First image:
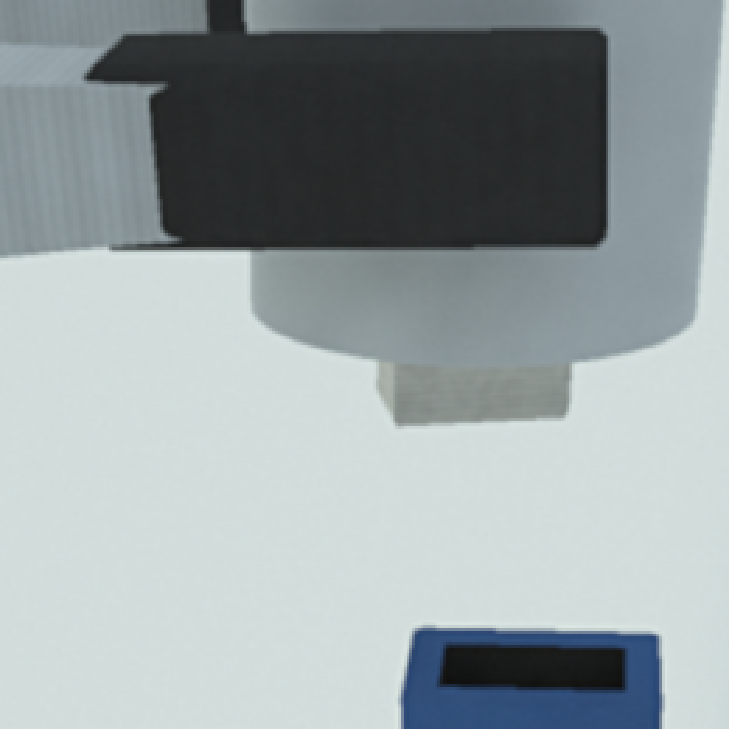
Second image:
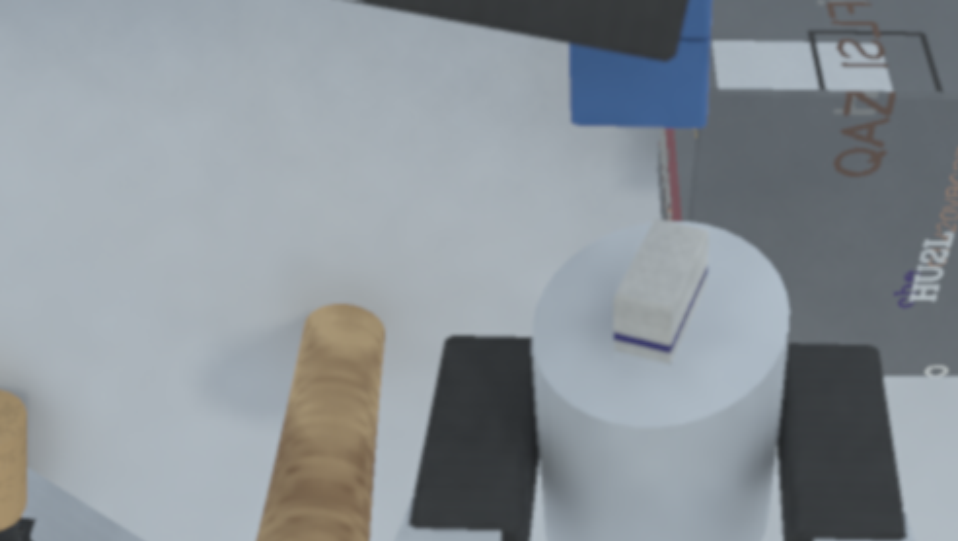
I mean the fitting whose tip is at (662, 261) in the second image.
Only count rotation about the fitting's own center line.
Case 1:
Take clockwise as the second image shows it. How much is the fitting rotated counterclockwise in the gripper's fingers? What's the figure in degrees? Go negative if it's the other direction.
-17.2
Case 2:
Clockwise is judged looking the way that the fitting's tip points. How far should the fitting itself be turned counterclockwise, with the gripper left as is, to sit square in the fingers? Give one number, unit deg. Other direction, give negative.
-17.2
